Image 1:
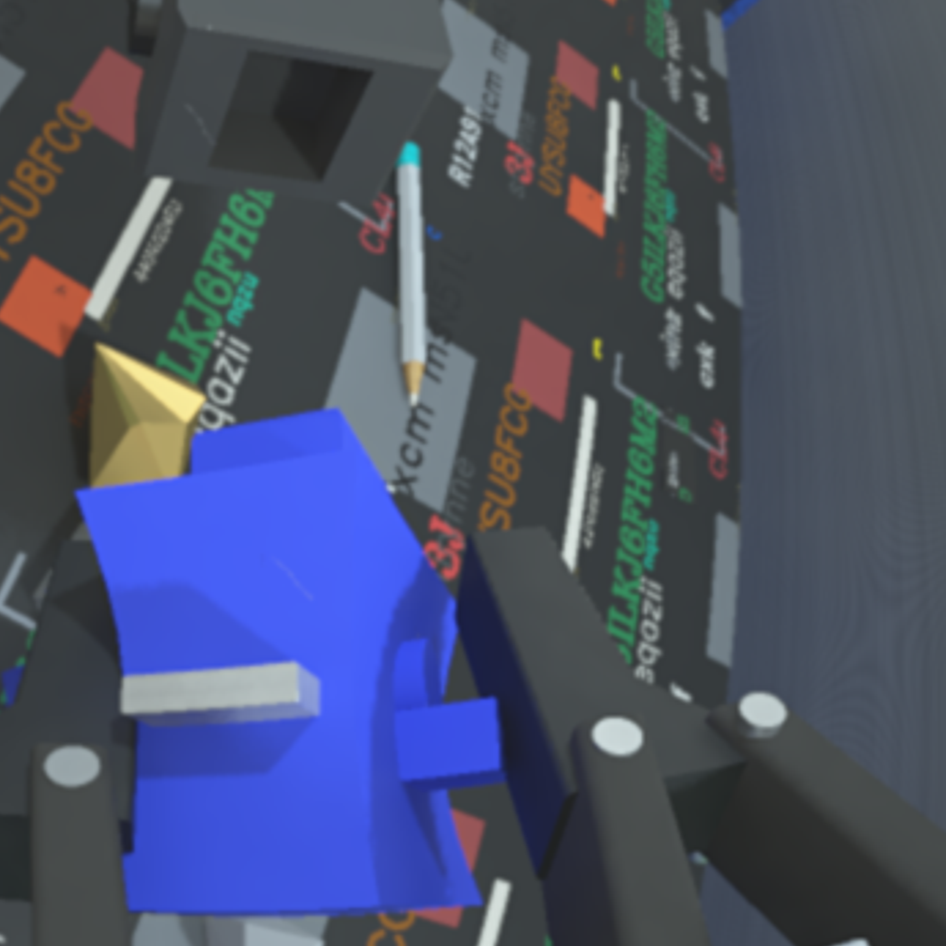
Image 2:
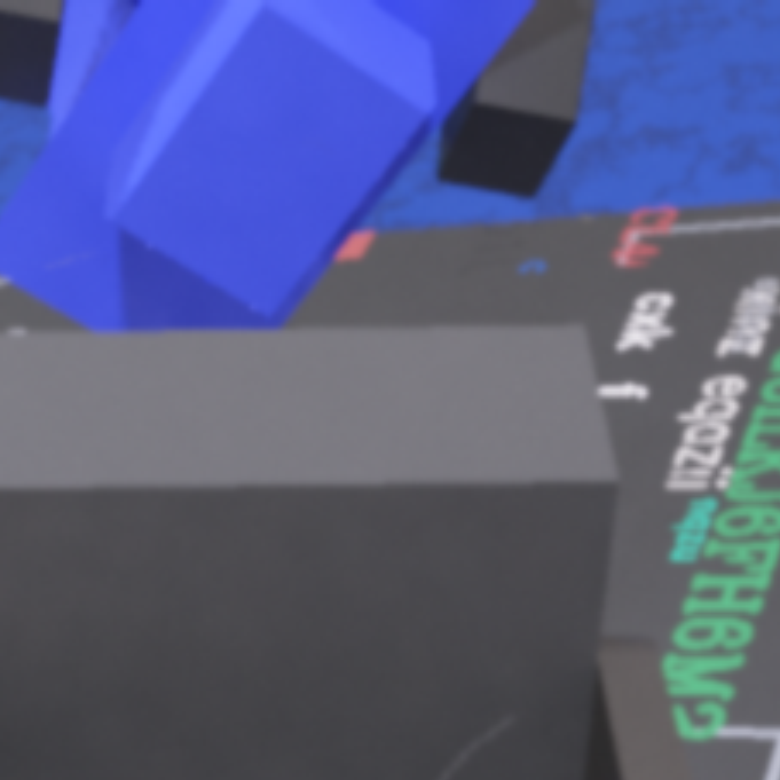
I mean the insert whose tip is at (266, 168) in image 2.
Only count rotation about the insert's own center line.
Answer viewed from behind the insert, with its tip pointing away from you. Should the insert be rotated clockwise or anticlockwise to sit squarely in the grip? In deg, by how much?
23° clockwise
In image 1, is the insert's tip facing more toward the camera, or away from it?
away
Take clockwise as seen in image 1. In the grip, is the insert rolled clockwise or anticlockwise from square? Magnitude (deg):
23° anticlockwise
